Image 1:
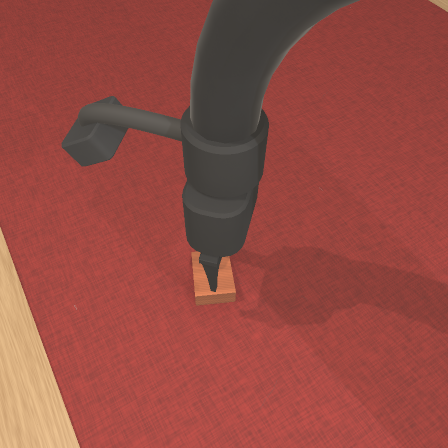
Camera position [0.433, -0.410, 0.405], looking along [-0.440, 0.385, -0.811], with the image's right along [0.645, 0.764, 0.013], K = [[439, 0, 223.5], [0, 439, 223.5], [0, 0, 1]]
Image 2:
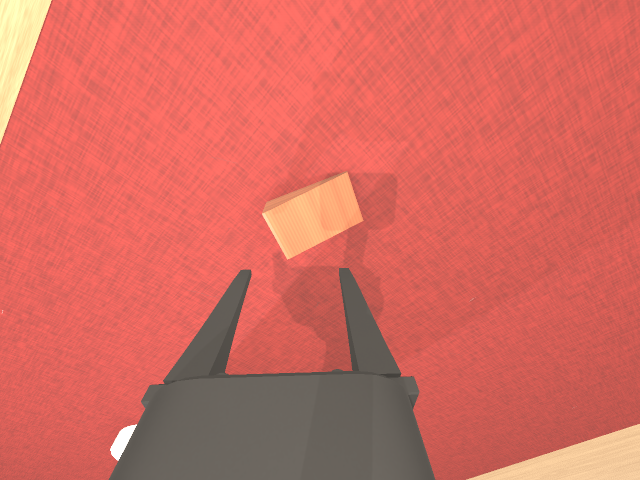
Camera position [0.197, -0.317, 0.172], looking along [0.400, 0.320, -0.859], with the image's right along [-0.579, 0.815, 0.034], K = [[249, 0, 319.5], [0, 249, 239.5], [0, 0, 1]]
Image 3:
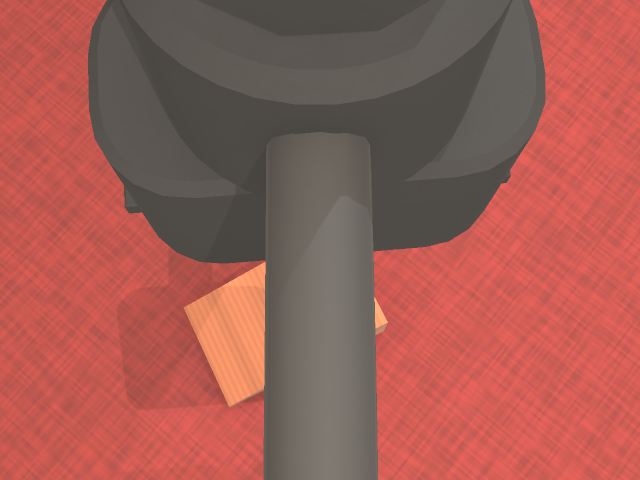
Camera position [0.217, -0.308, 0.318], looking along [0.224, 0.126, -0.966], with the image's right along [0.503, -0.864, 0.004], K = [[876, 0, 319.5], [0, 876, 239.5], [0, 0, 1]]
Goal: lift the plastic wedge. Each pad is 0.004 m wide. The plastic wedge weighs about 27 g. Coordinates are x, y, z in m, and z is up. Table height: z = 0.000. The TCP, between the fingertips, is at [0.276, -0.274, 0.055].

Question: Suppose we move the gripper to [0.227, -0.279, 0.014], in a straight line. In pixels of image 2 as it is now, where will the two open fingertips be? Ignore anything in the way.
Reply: [292, 177] and [372, 177]

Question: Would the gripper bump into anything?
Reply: No

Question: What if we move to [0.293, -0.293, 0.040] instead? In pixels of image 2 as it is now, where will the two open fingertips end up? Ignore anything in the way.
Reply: [216, 261] and [297, 260]

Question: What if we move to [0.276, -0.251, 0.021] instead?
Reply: [288, 255] and [358, 254]
